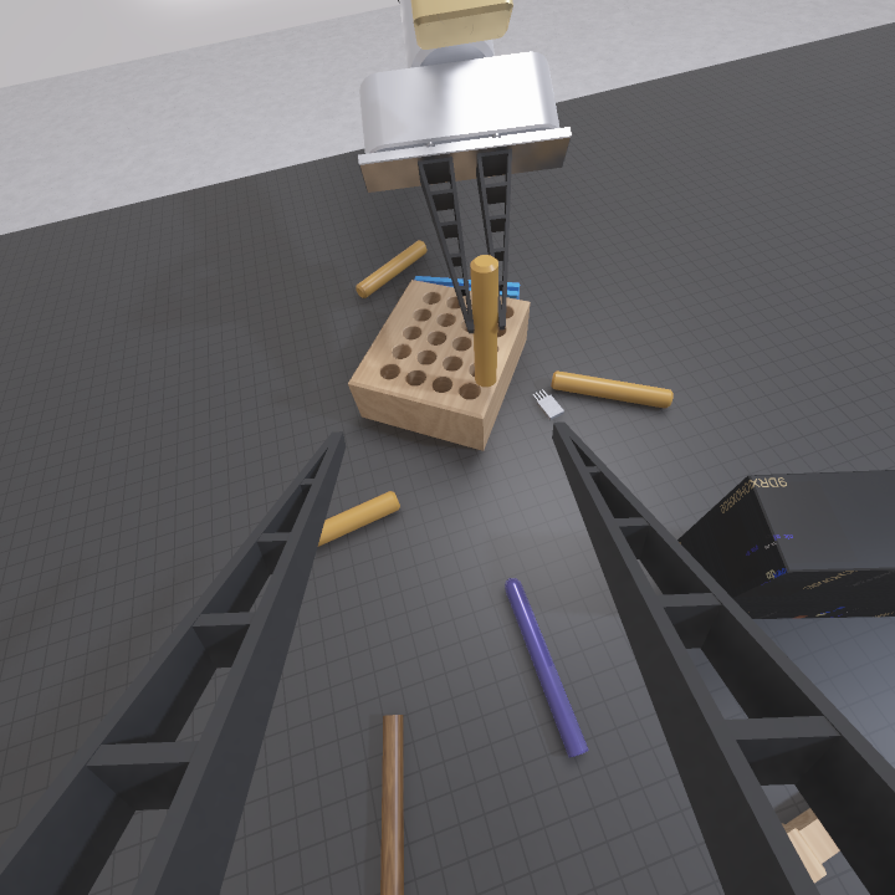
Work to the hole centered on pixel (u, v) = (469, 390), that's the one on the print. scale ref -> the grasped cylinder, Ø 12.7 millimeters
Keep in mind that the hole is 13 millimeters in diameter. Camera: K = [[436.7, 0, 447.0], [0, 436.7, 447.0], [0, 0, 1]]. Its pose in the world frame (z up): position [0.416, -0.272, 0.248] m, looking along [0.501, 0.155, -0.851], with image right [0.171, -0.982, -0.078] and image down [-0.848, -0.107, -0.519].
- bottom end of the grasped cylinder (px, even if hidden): [485, 381]
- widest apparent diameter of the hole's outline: 21 px
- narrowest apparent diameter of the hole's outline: 17 px
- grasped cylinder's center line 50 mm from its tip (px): [485, 312]
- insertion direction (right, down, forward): [0.08, 0.52, 0.85]
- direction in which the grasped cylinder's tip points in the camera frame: [0.08, 0.56, 0.82]
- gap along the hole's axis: 7.9 mm
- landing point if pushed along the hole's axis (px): [485, 389]
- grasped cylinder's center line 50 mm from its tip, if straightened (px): [485, 315]

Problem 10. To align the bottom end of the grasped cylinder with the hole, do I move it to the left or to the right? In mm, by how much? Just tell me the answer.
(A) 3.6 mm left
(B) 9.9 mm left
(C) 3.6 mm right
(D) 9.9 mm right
B

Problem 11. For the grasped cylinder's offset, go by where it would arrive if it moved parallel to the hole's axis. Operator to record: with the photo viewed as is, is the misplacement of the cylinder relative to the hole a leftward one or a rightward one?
Rightward

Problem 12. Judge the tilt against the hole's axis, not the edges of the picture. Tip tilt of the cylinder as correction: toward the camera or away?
As correction, the tip should be tilted 3° away from the camera.

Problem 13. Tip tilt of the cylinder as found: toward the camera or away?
As found, the tip is tilted 3° toward the camera.

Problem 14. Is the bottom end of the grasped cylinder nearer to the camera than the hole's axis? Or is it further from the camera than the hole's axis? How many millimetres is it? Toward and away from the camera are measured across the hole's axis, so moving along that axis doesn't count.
further, 0.3 mm

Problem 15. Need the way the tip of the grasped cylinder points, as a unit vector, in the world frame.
[-0.05, -0.01, -1.00]

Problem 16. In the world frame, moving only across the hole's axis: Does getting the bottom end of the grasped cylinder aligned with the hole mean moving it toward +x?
no

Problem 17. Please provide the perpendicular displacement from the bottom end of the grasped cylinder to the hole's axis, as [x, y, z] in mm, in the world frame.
[-1.9, 9.7, 0.0]

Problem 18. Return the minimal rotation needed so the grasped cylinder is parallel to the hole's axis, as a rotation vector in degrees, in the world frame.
[1, -3, 0]
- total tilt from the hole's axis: 3 degrees
